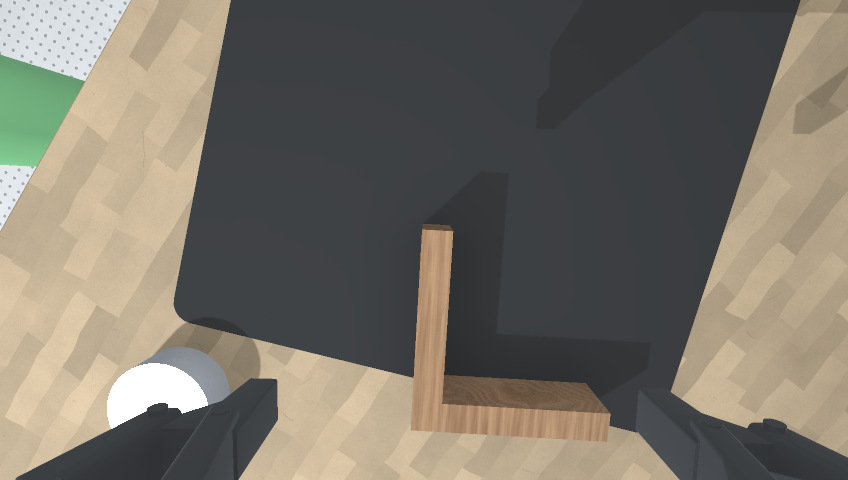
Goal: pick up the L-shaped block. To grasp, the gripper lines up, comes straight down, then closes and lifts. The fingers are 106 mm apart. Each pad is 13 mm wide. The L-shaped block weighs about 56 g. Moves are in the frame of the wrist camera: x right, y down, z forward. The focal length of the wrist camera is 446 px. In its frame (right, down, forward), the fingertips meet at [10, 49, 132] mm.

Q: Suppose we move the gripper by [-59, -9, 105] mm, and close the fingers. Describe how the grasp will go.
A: A finger hits the L-shaped block on the way in.
